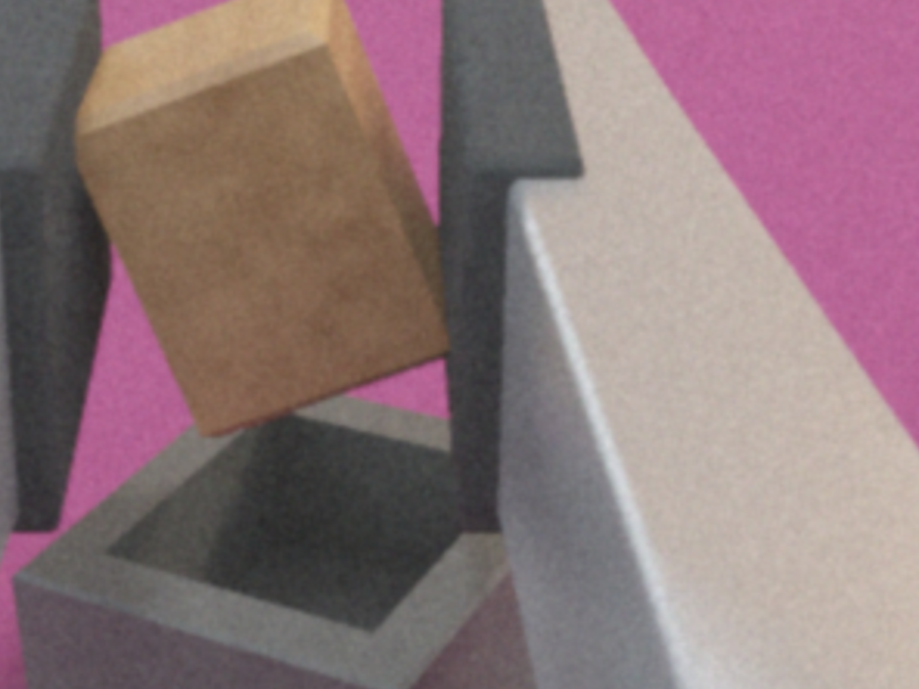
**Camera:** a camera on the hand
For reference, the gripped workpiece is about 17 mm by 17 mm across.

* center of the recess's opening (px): (316, 510)
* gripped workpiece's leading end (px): (333, 349)
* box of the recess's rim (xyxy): [101, 407, 522, 633]
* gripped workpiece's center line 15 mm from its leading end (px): (248, 149)
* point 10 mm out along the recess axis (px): (304, 379)
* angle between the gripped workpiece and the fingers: 95.1°
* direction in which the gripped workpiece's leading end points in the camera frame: [0.37, 0.89, 0.27]
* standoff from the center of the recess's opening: 10.5 mm
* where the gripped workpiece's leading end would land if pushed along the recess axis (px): (344, 484)
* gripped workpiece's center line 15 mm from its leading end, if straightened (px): (317, 141)

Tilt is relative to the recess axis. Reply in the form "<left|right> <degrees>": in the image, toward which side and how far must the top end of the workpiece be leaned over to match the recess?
right 17.3

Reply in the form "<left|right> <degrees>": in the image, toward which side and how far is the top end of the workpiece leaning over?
left 17.3

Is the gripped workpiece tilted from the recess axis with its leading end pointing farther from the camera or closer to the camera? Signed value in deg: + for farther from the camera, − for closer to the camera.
-5.4

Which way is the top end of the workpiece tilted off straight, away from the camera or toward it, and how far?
Away from the camera, 5.4 degrees

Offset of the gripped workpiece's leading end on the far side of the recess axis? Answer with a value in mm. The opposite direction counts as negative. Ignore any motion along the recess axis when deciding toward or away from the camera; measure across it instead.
2.8

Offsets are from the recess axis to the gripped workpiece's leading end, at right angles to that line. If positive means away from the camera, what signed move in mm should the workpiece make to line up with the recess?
-2.8 mm

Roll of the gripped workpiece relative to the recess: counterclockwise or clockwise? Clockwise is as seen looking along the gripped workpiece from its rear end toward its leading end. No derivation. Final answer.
counterclockwise

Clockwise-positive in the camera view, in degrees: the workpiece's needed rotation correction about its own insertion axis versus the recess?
30.4°

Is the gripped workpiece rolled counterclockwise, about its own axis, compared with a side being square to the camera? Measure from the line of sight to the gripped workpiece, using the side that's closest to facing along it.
no
